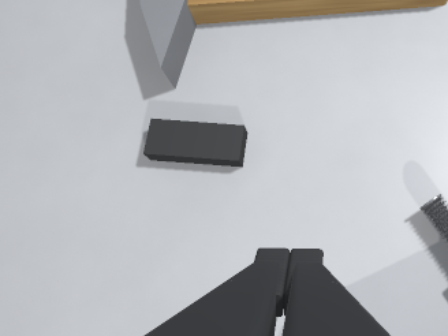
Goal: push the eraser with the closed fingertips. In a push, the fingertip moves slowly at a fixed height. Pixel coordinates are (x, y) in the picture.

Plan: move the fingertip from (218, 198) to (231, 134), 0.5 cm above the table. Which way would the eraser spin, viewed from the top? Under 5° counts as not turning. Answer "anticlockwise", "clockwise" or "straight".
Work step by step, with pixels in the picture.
In the picture, it goes mostly up.
The center of mass is at (197, 142).
The push's line passes right of the center of mass.
Pushing up, right of the center of mass, turns it counterclockwise.
Answer: anticlockwise
